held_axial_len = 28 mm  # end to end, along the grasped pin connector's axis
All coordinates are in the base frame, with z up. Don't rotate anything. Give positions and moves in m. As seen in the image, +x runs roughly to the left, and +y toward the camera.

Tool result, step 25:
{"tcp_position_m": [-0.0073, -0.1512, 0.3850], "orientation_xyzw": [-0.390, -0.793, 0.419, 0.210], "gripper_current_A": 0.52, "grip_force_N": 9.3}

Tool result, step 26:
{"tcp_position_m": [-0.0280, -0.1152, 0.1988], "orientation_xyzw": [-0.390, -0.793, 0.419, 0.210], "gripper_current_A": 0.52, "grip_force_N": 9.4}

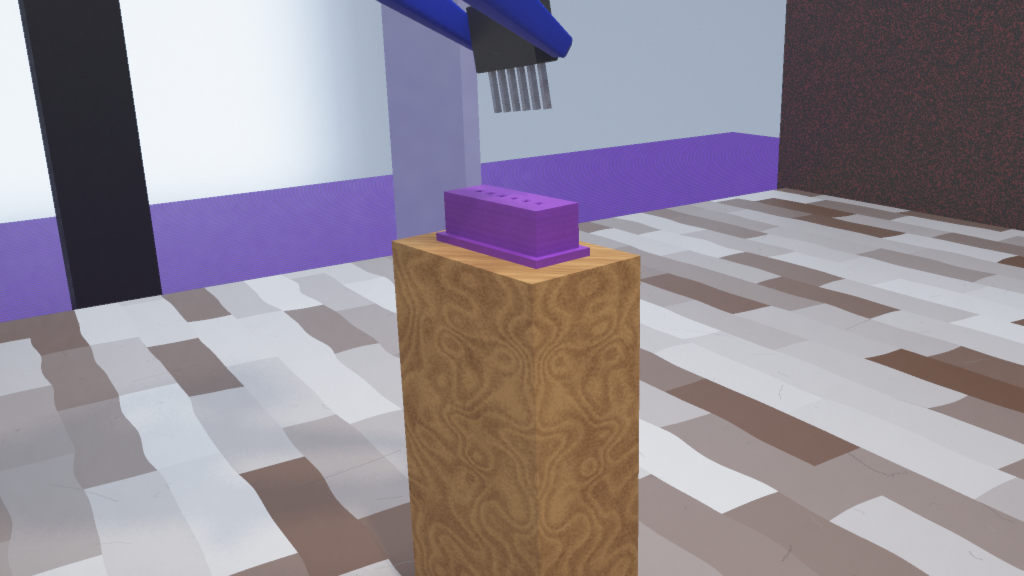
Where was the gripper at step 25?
[-0.0073, -0.1512, 0.3850]
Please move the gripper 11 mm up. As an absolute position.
[-0.0280, -0.1152, 0.2098]
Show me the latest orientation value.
[-0.390, -0.793, 0.419, 0.210]
